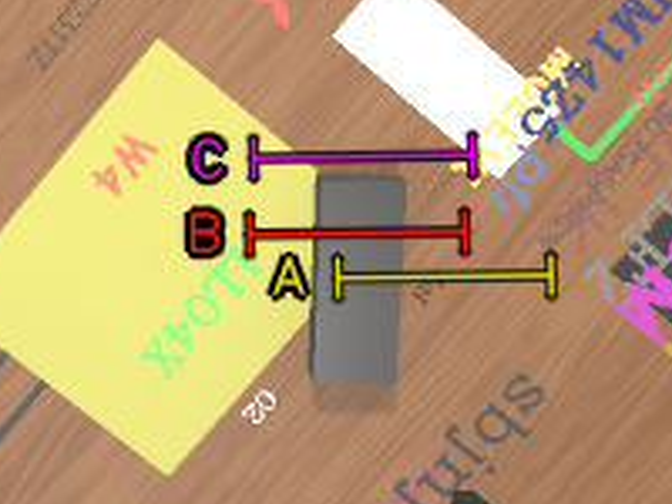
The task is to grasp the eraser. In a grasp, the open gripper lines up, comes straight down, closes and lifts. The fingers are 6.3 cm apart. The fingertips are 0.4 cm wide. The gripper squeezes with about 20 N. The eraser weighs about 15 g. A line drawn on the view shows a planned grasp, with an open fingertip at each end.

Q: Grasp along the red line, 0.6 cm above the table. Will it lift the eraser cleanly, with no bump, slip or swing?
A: Yes.
